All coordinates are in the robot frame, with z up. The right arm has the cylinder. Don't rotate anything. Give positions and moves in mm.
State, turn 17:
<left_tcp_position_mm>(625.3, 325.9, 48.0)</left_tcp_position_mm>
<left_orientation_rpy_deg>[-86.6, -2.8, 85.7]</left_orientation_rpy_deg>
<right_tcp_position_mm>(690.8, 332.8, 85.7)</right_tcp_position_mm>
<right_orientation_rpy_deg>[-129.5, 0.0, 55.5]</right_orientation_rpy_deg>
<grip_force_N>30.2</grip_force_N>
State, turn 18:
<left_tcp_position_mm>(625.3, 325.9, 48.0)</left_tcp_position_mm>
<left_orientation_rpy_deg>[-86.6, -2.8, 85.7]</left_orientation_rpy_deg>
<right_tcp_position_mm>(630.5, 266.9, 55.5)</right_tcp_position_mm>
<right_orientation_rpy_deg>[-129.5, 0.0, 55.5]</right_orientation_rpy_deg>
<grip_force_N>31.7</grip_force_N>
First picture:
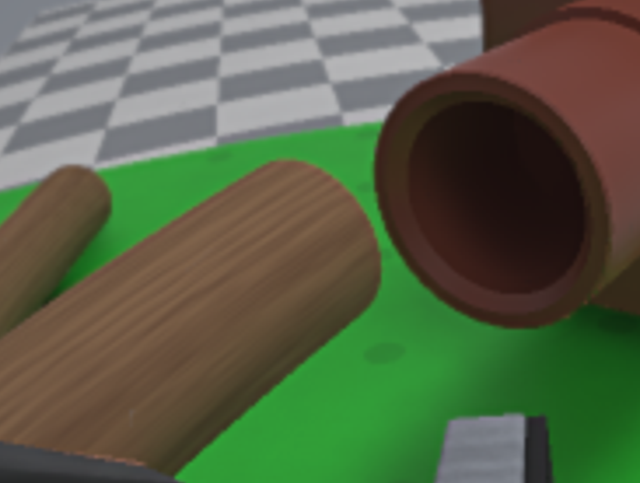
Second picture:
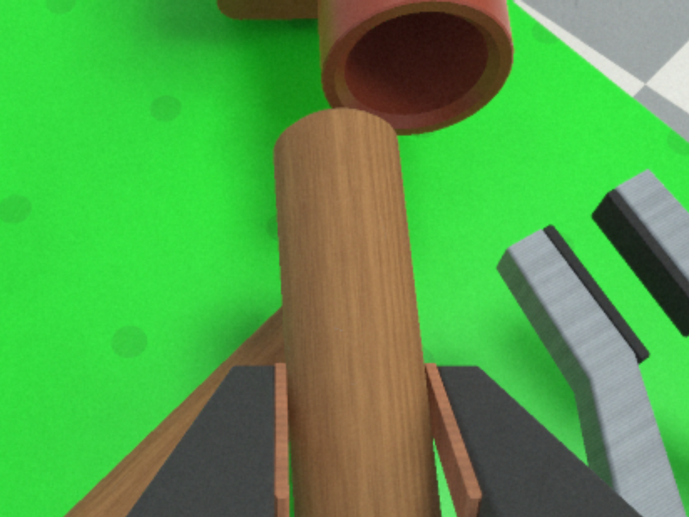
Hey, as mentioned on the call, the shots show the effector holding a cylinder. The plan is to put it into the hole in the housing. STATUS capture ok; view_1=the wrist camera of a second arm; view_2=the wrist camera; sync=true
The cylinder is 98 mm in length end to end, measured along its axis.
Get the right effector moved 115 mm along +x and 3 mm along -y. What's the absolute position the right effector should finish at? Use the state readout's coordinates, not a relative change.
(745.5, 263.9, 55.5)
